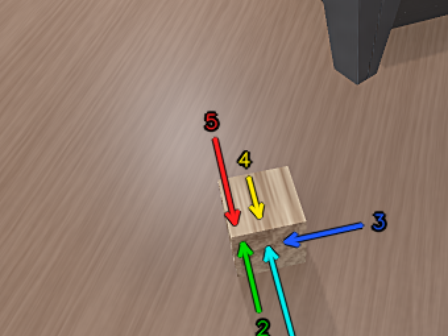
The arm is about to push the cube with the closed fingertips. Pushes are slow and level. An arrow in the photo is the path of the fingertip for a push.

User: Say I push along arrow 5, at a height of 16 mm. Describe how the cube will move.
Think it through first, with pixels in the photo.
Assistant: The push goes from (215, 139) to (234, 223).
In the photo, it goes mostly down.
The center of mass is at (262, 221).
The push's line passes left of the center of mass.
Pushing down, left of the center of mass, turns it counterclockwise.
Answer: It slides, and turns counterclockwise by about 35° (seen from above).
